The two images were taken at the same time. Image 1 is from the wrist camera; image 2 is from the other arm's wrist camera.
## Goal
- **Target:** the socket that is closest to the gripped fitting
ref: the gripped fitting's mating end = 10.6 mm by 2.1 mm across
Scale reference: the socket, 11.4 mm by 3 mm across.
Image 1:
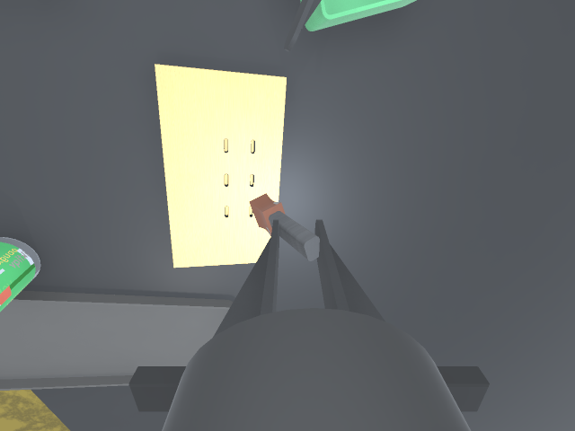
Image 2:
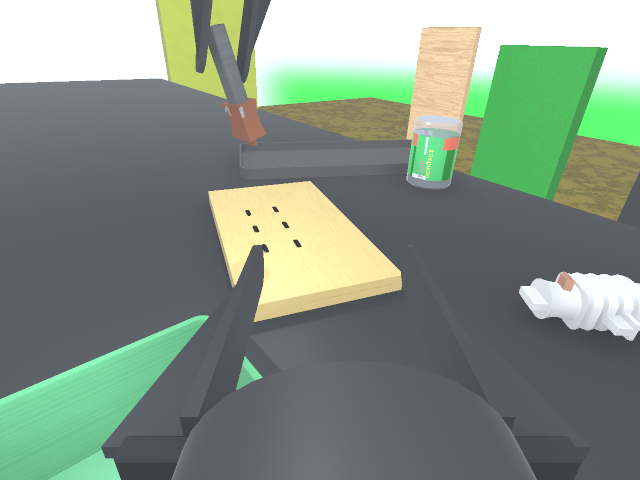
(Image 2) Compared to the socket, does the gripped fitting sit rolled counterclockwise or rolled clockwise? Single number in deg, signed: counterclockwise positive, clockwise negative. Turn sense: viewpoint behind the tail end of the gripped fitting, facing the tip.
22

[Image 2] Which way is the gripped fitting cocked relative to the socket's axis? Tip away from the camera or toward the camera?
Away

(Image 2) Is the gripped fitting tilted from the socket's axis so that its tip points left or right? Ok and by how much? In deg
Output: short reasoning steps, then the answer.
Tip at [252, 144]
50 mm back along its center line: [226, 65]
If it were straight, that would be at [247, 62]
The difference has a component of 21.1 px left
At about 1.69 px/mm, that's 21.1 / 1.69 = 12.5 mm
Its tail end leans asin(12.5 / 50) = 14° that way, so its tip points right
So: 14 degrees right

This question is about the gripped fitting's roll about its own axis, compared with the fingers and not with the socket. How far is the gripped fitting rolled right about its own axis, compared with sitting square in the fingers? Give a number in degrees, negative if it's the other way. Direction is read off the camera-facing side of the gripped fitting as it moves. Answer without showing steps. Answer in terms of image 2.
18

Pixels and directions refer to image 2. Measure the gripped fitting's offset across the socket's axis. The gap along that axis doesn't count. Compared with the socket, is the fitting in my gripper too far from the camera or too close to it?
It's too far from the camera.

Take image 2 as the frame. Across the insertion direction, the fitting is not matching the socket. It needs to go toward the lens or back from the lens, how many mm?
Toward the lens, 2.9 mm.
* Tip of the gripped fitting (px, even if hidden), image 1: [259, 207]
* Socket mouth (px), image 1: [252, 180]
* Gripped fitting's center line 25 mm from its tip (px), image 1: [274, 219]
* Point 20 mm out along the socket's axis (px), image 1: [254, 186]
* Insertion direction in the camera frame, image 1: [-0.23, -0.38, 0.89]
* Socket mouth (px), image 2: [255, 228]
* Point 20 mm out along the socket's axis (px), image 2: [254, 204]
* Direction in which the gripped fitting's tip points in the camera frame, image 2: [0.20, 0.78, 0.59]
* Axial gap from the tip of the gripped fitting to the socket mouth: 62.7 mm
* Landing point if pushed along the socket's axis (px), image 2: [257, 227]
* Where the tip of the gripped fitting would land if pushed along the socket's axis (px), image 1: [249, 183]
